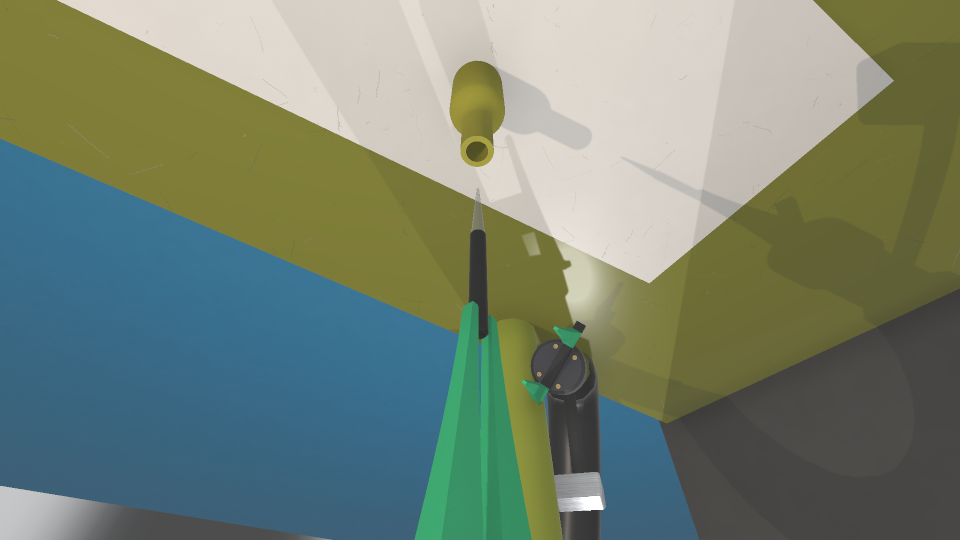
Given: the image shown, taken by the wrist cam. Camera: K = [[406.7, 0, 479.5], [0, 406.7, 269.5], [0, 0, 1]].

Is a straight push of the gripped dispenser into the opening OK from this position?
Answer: Yes. It's lined up and straight, so guide it straight in.
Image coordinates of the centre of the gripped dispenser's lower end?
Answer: (477, 189)
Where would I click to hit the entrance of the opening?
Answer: (477, 151)
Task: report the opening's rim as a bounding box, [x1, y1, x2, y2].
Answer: [466, 141, 488, 161]
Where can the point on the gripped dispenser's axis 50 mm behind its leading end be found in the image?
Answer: (478, 257)
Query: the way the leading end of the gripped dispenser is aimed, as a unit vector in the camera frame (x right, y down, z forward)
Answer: [-0.01, -0.69, 0.73]
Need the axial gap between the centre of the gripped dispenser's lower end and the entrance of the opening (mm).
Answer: 40.9 mm
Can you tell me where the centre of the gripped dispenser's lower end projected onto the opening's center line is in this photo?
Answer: (476, 191)
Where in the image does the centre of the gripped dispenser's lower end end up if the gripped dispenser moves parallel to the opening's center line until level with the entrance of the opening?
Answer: (477, 149)
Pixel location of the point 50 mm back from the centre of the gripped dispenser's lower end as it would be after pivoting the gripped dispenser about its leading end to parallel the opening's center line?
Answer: (477, 257)
